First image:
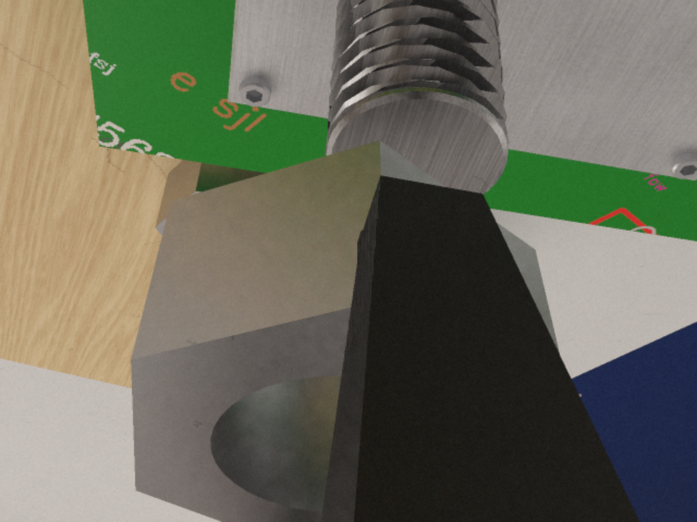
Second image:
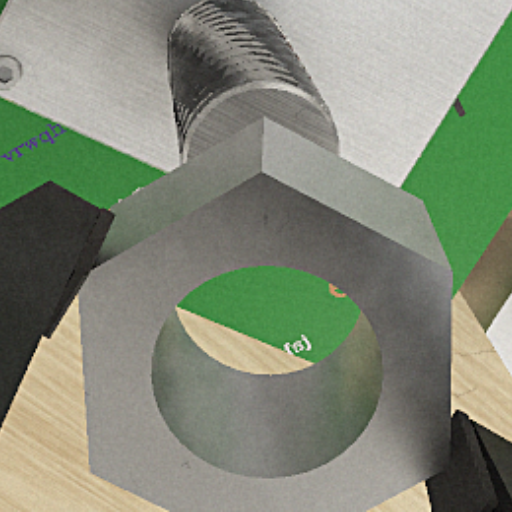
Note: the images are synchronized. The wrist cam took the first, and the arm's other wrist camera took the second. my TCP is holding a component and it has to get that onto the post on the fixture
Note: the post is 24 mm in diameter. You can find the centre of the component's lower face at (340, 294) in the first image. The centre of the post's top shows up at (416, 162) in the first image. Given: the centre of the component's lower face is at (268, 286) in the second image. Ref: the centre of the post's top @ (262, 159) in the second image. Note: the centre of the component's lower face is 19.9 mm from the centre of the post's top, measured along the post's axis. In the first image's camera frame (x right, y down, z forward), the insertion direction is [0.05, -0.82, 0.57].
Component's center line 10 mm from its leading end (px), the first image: (339, 364)
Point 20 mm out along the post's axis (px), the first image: (416, 294)
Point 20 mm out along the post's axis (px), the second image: (284, 225)
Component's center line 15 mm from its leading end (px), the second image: (267, 347)
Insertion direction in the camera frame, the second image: [-0.14, -0.28, 0.95]
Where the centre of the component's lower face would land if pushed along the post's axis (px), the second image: (249, 213)
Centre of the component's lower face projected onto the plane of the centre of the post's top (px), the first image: (349, 164)
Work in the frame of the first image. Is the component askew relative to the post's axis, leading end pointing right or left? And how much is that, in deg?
3 degrees left
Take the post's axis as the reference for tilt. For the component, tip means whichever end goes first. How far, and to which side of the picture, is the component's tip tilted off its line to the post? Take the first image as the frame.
3° to the left
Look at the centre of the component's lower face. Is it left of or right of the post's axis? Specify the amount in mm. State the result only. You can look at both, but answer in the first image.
8.6 mm left
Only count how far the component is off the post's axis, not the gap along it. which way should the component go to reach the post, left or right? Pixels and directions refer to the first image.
right
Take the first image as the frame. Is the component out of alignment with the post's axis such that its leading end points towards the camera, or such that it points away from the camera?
Away
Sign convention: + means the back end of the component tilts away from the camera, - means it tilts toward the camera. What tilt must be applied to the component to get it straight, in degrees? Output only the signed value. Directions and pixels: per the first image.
+10
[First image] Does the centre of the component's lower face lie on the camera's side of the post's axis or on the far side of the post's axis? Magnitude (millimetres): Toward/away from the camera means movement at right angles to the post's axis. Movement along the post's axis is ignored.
0.8 mm to the far side
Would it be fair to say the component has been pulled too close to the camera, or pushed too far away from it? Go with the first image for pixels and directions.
pushed
